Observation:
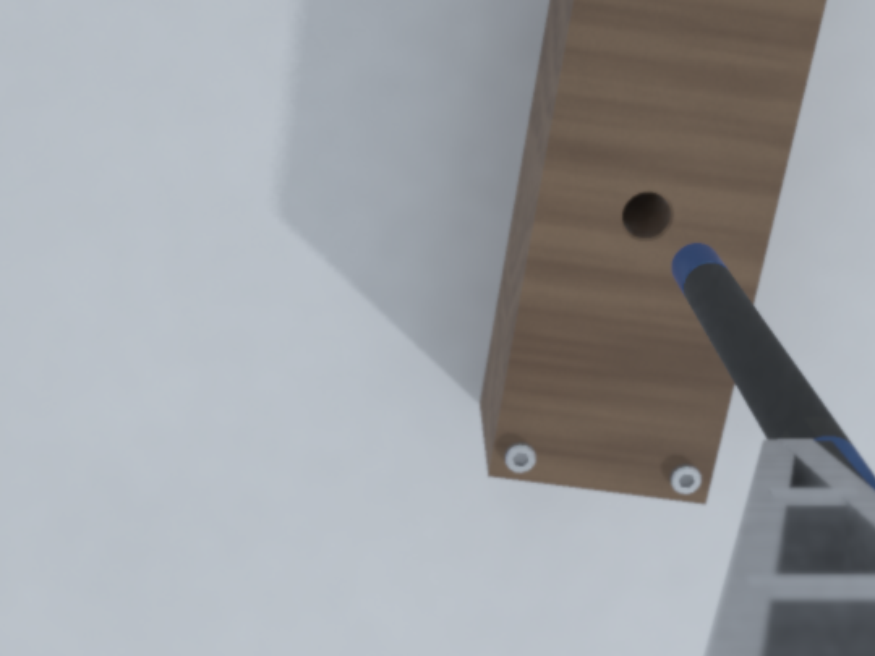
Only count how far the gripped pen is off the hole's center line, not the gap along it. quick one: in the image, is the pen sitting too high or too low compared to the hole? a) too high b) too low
a

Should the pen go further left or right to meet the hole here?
left

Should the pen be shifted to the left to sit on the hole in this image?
Yes

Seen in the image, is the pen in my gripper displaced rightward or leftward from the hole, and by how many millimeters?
Rightward, 1.5 mm
